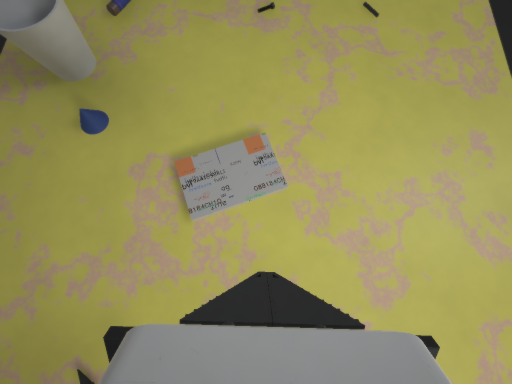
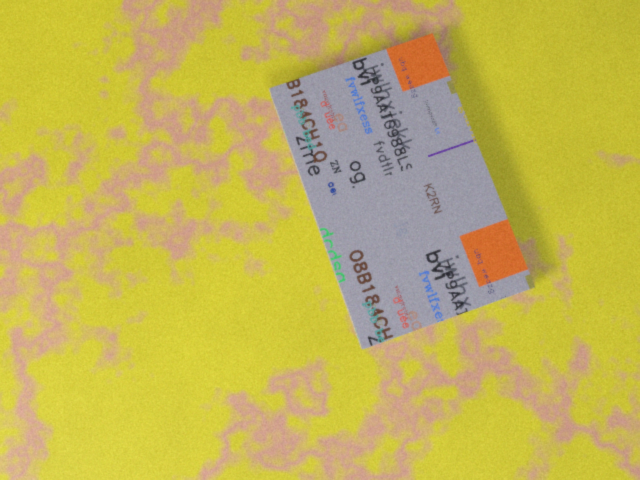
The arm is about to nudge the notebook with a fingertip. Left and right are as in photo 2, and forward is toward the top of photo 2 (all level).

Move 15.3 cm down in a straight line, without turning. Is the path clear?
Yes
